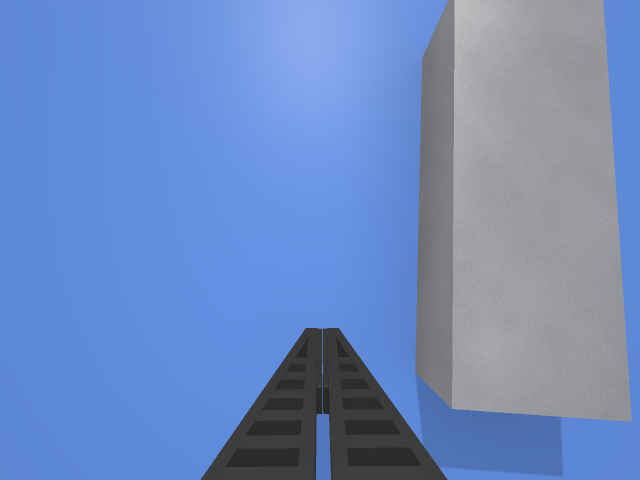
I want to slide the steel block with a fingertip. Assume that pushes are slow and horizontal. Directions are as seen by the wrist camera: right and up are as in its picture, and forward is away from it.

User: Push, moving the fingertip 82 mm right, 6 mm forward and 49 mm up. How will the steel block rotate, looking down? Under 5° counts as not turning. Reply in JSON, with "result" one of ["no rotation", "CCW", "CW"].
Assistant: {"result": "CCW"}

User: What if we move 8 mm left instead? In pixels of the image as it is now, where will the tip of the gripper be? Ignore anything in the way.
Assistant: (299, 339)
